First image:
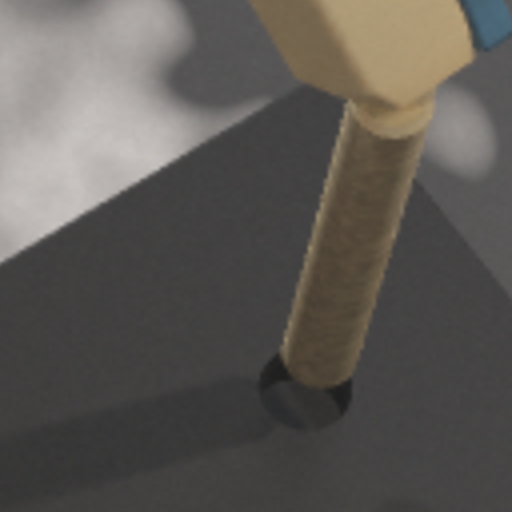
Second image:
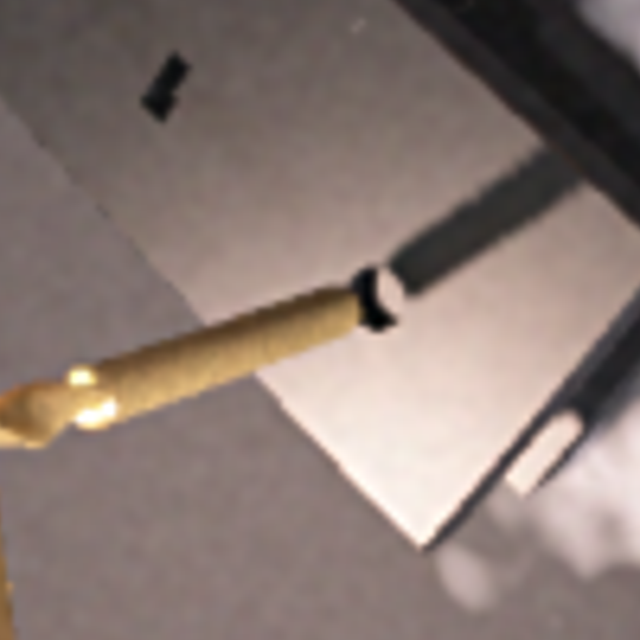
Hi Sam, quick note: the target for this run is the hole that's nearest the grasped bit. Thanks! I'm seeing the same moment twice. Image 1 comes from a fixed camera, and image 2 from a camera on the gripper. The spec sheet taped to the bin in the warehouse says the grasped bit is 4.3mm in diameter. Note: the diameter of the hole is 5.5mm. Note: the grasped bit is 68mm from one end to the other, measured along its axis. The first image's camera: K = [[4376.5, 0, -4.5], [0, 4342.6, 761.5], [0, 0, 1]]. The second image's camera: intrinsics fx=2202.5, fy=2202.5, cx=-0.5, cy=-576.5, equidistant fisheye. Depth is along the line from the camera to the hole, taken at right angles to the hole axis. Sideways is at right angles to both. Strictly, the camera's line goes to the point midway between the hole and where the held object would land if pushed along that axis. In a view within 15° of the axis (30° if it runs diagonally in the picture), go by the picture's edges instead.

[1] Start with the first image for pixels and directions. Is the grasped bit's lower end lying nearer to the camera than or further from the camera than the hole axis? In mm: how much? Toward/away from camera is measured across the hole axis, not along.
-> nearer, 0.2 mm
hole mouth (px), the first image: (305, 388)
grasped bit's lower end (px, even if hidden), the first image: (318, 357)
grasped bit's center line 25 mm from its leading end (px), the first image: (378, 149)
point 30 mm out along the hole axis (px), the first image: (375, 143)
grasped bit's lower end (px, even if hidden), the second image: (339, 308)
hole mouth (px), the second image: (374, 298)
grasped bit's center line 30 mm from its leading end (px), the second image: (91, 396)
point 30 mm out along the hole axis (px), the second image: (138, 384)
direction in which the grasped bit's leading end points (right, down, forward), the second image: [0.66, 0.12, 0.74]
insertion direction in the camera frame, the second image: [0.66, 0.12, 0.74]
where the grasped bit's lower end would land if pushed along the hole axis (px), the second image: (372, 296)
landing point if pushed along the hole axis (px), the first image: (308, 391)
